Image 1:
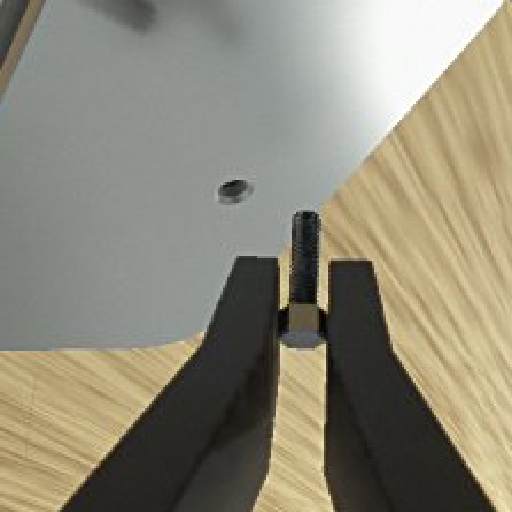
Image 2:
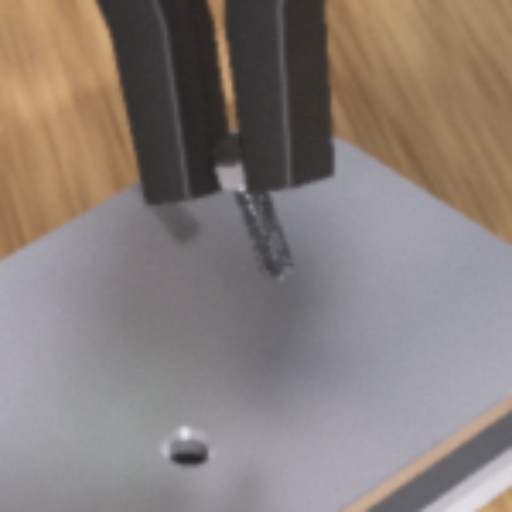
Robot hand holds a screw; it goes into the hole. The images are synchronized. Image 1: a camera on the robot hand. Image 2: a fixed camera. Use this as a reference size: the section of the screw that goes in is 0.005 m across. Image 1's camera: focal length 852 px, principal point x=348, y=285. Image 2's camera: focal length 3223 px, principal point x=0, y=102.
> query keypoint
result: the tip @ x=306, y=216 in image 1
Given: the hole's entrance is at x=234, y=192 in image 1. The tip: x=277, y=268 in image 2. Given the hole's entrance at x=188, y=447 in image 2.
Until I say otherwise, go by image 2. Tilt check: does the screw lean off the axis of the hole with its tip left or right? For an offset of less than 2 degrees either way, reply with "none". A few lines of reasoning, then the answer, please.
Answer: Tip at x=277, y=268
20 mm back along its center line: x=240, y=162
If it were straight, that would be at x=289, y=161
The difference has a component of 48.4 px left
At about 7.03 px/mm, that's 48.4 / 7.03 = 6.9 mm
Its back end leans asin(6.9 / 20) = 20° that way, so its tip points right
Final answer: right

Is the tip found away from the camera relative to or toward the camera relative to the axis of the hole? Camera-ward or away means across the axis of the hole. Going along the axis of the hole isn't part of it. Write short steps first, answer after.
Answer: Image 2: tip at x=277, y=268, hole at x=188, y=447
Image 1: tip at x=306, y=216, hole at x=234, y=192
Let g be the gap along the axis, d the offset away from image 2's camera, and s the offset to the right in image 2
s ≈ 10.3 mm
In image 2 it looks 27.1 mm out along the axis: 0.73 g + 0.68 d - 0.01 s = 27.1
In image 1 it looks 7.7 mm out along the axis: 0.83 g - 0.56 d = 7.7
Solving: g = 21.0 mm, d = 17.4 mm
Final answer: away
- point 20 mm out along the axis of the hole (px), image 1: x=263, y=276
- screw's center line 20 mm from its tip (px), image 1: x=302, y=324
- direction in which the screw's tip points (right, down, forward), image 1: [0.01, -0.89, 0.45]
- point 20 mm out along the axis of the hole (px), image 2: x=198, y=344
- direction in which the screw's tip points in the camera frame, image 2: [0.31, 0.79, 0.53]
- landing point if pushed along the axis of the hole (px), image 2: x=266, y=375
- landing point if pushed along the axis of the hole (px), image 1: x=270, y=122

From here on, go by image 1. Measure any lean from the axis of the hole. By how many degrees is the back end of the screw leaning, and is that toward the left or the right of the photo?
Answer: 20°, toward the left.
